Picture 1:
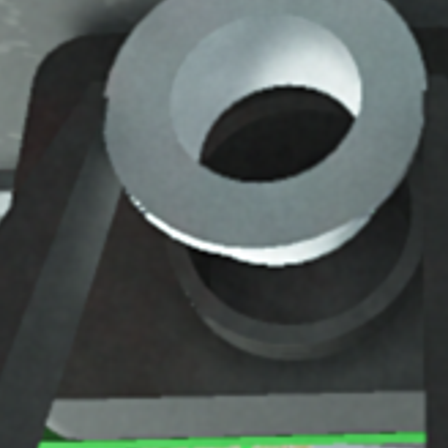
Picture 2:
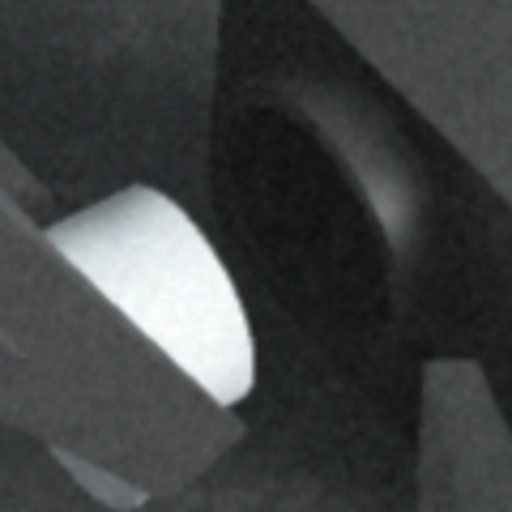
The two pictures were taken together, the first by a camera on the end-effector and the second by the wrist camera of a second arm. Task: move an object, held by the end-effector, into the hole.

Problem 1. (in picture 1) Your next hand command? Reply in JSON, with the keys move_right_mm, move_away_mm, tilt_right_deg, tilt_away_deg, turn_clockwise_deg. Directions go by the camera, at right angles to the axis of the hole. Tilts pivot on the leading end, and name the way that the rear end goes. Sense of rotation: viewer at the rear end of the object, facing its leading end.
{"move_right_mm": -0.1, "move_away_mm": -0.1, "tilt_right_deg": 0, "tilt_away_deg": 0, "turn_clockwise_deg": 0}
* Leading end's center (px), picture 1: (283, 159)
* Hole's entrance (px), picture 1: (298, 211)
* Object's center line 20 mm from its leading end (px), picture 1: (267, 99)
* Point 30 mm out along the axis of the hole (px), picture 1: (276, 135)
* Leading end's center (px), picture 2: (183, 293)
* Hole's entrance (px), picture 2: (306, 226)
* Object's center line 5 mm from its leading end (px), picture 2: (153, 309)
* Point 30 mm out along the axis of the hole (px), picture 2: (129, 322)
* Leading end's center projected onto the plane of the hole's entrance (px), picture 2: (306, 226)
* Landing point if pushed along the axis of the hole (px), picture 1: (298, 211)
